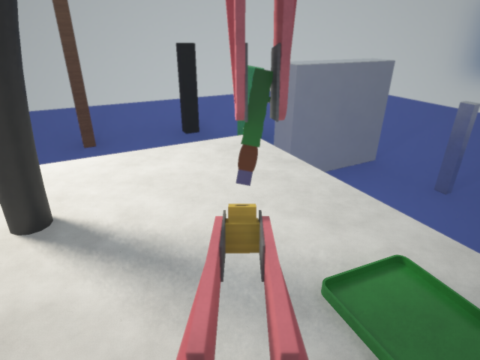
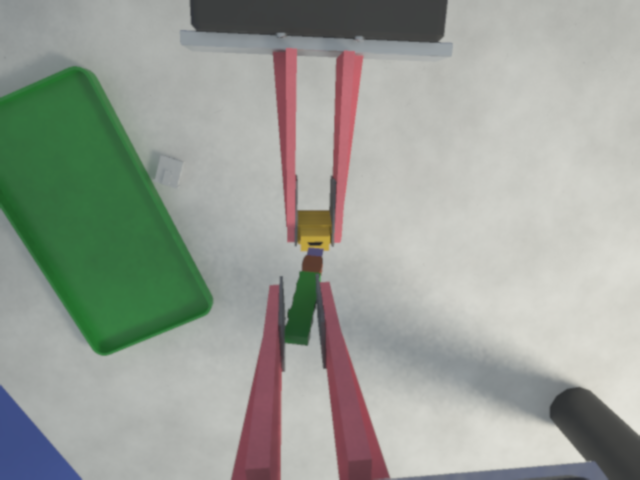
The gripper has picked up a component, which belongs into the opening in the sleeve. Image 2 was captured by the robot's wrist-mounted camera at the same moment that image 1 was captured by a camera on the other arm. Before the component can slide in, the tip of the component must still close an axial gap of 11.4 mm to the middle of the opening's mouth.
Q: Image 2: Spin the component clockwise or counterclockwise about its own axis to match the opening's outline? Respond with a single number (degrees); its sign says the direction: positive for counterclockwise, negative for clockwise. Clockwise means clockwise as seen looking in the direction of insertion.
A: 0

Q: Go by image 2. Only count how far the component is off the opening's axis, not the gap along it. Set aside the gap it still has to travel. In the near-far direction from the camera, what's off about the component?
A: It's too near the camera.

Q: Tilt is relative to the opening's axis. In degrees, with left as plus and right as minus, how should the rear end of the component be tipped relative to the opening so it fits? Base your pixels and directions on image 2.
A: -11°
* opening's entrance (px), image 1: (242, 205)
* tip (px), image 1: (242, 184)
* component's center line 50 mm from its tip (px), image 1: (261, 84)
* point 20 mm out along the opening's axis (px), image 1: (242, 166)
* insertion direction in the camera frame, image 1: [0.00, 0.99, 0.13]
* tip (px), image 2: (316, 249)
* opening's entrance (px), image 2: (315, 243)
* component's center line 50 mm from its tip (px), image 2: (298, 327)
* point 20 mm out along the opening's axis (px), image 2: (317, 268)
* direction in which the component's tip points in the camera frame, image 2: [0.12, -0.58, 0.80]
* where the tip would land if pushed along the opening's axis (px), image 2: (314, 236)
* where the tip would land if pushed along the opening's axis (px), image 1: (243, 206)
